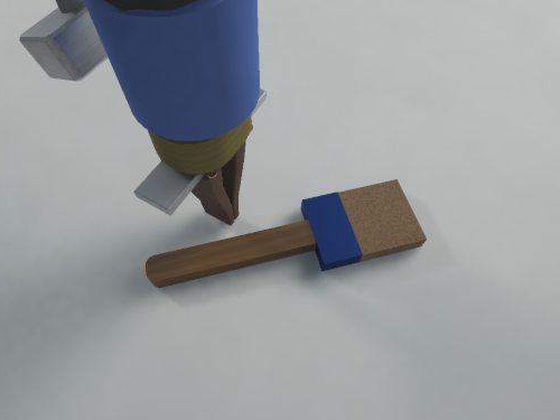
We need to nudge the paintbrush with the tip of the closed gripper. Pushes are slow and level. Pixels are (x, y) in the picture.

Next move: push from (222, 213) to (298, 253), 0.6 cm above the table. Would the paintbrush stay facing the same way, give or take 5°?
No
